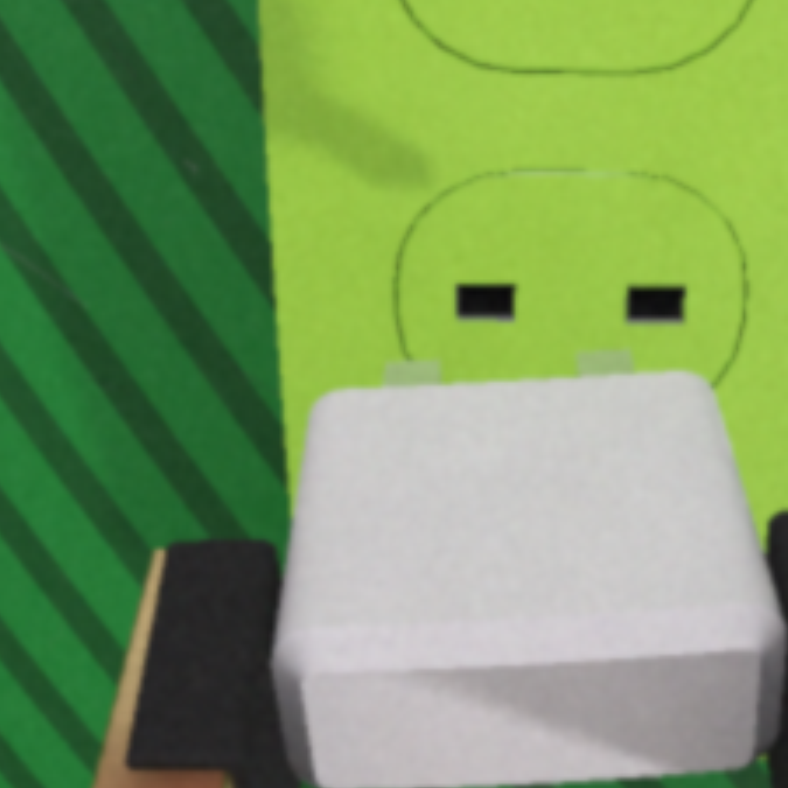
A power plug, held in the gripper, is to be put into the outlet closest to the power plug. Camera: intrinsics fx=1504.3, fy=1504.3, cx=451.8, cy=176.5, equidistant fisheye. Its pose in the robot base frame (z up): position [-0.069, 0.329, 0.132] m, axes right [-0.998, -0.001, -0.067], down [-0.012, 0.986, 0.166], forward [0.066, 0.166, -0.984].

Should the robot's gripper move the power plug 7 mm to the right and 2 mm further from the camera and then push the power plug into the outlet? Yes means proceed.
No. Tilt the power plug's tail end 4 deg to the left, pivoting on its tip. Turn it 3 deg clockwise, as seen from its tail end. Then make that move, and push it straight in.
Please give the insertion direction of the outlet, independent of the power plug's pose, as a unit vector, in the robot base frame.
[0.00, -0.20, -0.98]
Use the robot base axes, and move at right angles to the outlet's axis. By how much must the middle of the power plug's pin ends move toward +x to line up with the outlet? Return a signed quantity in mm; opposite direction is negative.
-7
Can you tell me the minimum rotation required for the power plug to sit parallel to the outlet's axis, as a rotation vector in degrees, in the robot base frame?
[1, 4, -1]
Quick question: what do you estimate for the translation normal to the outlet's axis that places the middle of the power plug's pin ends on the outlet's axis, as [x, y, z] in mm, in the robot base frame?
[-7.4, 1.8, -0.4]
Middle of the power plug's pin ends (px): (508, 369)
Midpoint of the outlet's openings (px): (570, 303)
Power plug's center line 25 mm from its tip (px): (516, 488)
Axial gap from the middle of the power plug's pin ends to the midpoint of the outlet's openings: 22 mm
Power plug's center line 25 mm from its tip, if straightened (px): (500, 484)
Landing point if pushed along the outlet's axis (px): (513, 290)
